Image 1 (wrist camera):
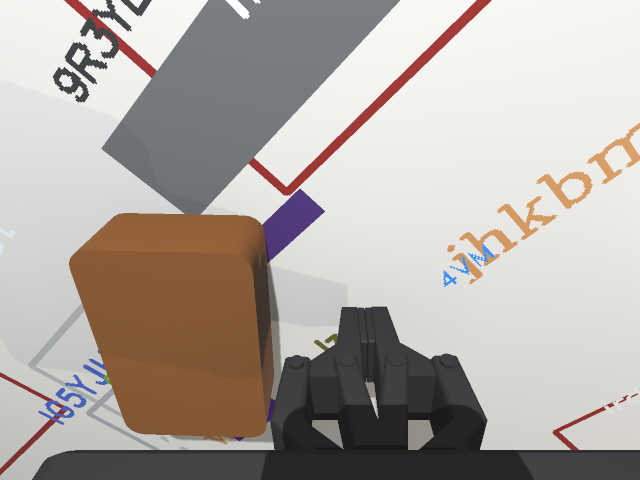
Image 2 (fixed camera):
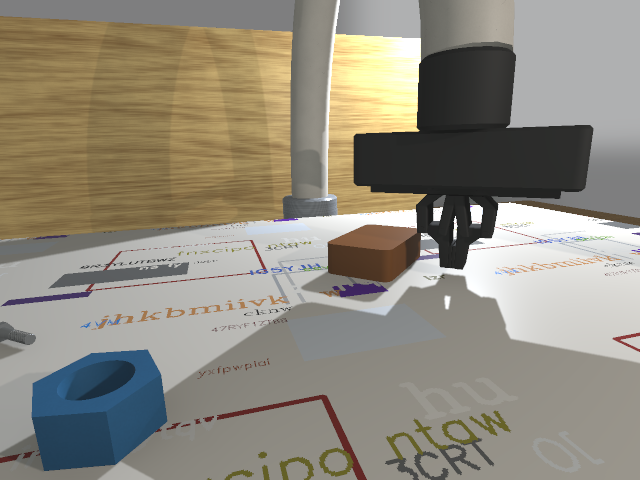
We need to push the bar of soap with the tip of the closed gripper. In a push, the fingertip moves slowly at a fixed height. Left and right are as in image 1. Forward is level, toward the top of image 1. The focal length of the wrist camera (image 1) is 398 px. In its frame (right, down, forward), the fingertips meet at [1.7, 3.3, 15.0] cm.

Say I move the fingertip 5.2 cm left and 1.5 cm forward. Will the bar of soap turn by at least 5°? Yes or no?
Yes

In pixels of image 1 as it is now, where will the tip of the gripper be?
[221, 293]

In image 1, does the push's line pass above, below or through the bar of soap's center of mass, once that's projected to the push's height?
Above it

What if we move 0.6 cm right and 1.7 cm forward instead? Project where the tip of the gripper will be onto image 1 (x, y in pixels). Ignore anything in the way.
[383, 291]

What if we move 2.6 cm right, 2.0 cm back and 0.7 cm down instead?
[422, 355]

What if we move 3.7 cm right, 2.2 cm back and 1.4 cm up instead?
[464, 400]

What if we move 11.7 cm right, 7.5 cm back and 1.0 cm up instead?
[622, 477]
